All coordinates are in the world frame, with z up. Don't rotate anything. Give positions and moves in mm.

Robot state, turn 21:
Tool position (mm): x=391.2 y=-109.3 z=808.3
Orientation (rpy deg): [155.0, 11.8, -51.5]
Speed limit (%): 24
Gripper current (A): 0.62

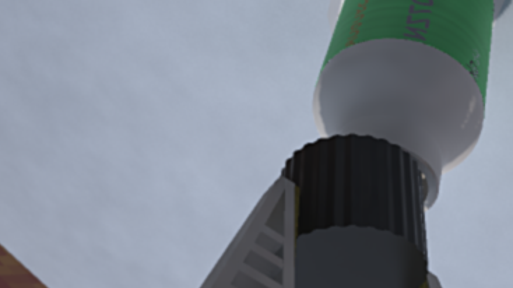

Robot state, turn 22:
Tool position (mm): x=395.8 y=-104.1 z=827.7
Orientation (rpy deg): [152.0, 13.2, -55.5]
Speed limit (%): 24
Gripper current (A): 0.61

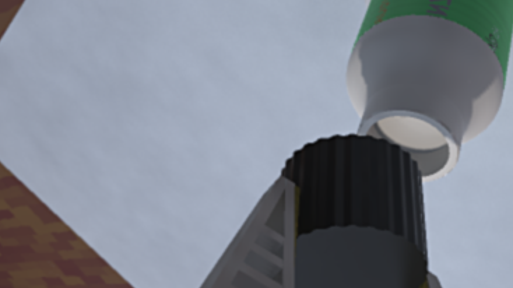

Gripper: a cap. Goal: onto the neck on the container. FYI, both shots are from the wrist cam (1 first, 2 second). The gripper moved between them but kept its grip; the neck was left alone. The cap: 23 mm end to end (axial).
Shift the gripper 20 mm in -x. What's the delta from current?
x=-20.0 y=0.0 z=0.0
